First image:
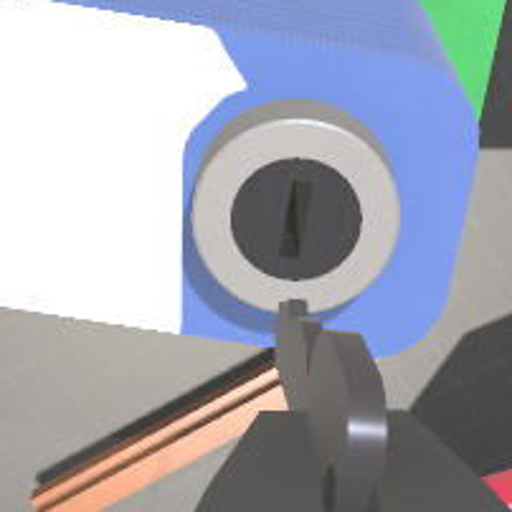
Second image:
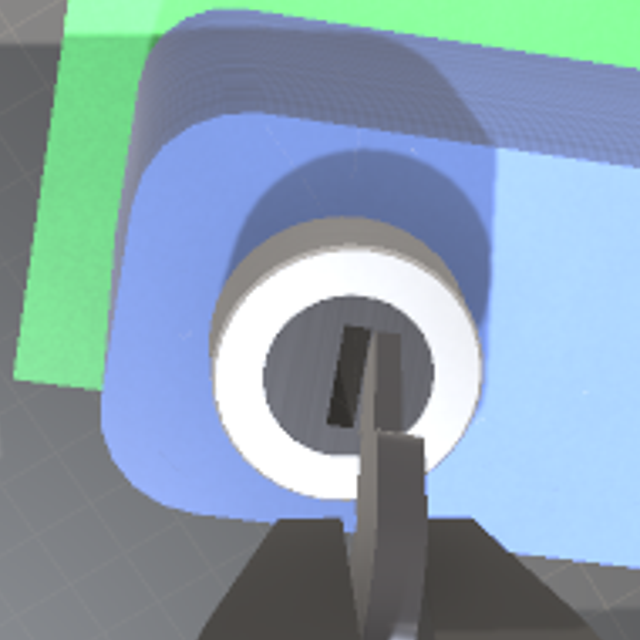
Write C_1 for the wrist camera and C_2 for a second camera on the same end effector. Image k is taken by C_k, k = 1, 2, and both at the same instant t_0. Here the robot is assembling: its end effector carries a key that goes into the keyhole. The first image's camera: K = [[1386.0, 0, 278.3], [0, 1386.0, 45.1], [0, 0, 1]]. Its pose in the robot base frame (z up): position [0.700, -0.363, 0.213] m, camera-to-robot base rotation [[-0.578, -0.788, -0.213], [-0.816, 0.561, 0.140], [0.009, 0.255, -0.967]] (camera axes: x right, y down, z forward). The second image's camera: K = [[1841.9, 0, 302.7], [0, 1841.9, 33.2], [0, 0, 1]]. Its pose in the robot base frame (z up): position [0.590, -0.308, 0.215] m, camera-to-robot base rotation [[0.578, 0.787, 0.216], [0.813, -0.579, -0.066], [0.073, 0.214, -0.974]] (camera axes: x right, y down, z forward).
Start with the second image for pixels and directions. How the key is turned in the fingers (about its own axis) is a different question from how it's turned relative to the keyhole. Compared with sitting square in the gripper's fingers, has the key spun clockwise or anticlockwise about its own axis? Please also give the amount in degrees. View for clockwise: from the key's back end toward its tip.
8° clockwise
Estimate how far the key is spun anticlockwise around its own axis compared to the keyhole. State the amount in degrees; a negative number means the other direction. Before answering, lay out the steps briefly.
Across its tip, its midline runs from (366, 364) to (391, 367)
Matched to the keyhole, that would run from (366, 363) to (391, 368)
So it's rolled about 1° anticlockwise
Answer: +1
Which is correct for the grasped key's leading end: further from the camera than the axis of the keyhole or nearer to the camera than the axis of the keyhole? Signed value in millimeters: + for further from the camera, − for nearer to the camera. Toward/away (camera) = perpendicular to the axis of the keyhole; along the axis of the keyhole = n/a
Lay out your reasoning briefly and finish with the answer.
The second image: tip at (379, 365), keyhole at (348, 376)
The first image: tip at (286, 314), keyhole at (296, 219)
Let g be the gap along the axis, d the offset away from the second image's camera, and s the offset to the right in the second image
s ≈ 2.6 mm
In the second image it looks -0.3 mm out along the axis: 0.4 g + 0.92 d - 0.02 s = -0.3
In the first image it looks 9.8 mm out along the axis: 0.37 g - 0.91 d + 0.18 s = 9.8
Solving: g = 11.9 mm, d = -5.4 mm
Answer: -5.4
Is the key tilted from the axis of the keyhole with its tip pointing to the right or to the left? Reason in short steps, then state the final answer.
Tip at (379, 365)
30 mm back along its center line: (378, 583)
If it were straight, that would be at (432, 550)
The difference has a component of 61.1 px to the left
At about 15.76 px/mm, that's 61.1 / 15.76 = 3.9 mm
Its back end leans asin(3.9 / 30) = 7° that way, so its tip points to the right
Answer: right
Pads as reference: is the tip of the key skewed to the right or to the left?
right
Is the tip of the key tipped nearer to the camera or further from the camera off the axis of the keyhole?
nearer
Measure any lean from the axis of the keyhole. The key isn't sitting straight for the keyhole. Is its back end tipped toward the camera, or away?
Away
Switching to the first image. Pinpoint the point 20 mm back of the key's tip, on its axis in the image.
(314, 394)
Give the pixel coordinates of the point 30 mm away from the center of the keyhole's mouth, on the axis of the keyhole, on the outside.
(303, 343)
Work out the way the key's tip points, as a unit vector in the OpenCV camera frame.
[-0.12, -0.18, 0.98]
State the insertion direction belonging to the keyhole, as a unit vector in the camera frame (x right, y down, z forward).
[-0.01, -0.25, 0.97]
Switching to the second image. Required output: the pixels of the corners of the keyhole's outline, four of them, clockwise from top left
(344, 324), (371, 328), (353, 428), (325, 424)
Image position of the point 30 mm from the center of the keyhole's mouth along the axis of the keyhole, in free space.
(390, 545)
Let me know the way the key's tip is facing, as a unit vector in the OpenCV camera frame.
[0.04, -0.29, 0.96]
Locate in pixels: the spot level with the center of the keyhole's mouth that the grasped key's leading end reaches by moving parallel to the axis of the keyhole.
(363, 312)
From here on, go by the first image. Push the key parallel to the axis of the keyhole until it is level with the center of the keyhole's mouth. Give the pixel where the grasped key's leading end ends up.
(285, 268)
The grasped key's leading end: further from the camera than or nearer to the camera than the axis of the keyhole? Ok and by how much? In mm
5.8 mm further
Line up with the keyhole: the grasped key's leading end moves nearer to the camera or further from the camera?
nearer
